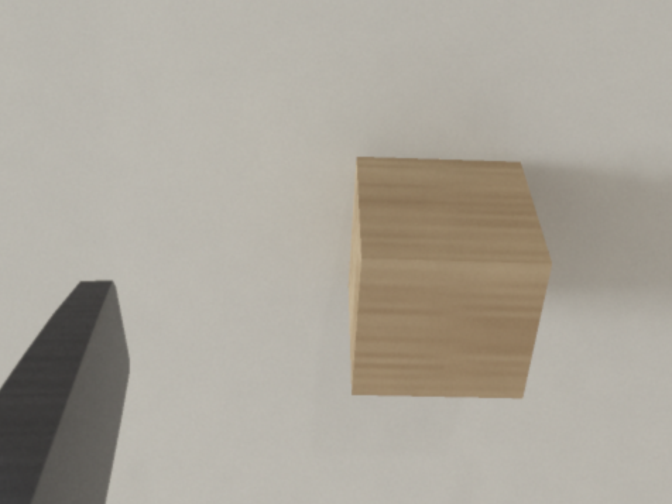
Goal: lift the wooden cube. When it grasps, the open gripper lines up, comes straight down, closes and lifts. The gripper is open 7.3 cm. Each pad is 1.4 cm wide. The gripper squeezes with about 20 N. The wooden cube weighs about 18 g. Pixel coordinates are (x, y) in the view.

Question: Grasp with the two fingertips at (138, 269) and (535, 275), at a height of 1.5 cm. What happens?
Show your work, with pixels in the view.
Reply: Way in: clear.
The fingers overlap it by 1.6 cm from their tips.
Width at the pads: 3.0 cm
Once gripped, the pads press on it head-on.
Weight: about 18 g
Center of mass: (438, 275), 0.1 cm horizontally from the middle of where it's gripped
The pads can hold that.
Answer: It's held firmly, and lifts cleanly.
